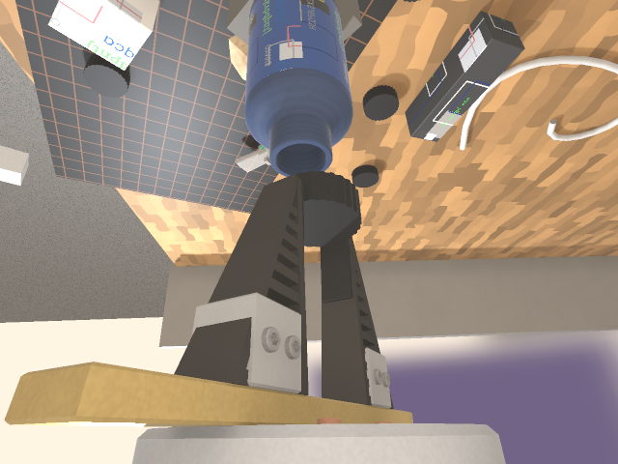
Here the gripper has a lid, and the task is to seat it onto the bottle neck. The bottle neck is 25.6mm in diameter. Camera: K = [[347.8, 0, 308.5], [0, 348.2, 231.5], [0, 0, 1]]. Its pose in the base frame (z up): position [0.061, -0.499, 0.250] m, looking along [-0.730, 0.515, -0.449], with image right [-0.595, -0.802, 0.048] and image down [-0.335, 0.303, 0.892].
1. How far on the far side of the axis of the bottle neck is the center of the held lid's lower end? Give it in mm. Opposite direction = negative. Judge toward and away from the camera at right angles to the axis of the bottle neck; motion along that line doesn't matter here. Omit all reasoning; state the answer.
-6.8
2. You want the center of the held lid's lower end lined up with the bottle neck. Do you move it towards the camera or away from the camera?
Away
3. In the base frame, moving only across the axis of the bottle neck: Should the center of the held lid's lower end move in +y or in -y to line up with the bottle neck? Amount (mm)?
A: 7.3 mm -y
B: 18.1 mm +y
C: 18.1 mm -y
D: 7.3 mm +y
D
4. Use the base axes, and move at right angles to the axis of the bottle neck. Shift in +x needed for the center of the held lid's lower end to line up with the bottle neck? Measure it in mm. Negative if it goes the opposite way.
-3.2
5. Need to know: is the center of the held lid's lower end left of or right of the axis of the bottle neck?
Right
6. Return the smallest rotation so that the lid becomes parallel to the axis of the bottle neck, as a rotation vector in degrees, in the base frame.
[0, -4, 0]
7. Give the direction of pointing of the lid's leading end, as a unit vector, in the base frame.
[-0.06, 0.00, -1.00]
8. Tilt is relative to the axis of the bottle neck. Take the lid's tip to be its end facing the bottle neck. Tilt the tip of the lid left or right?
Left
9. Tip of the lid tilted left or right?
Right
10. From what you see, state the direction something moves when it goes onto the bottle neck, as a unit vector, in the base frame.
[0.00, 0.00, -1.00]
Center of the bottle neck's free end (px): [301, 160]
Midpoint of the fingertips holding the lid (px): [312, 212]
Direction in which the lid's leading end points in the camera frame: [-0.02, -0.87, 0.50]
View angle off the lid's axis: 55°
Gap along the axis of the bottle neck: 22.8 mm
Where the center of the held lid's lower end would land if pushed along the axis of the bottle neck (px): [311, 149]
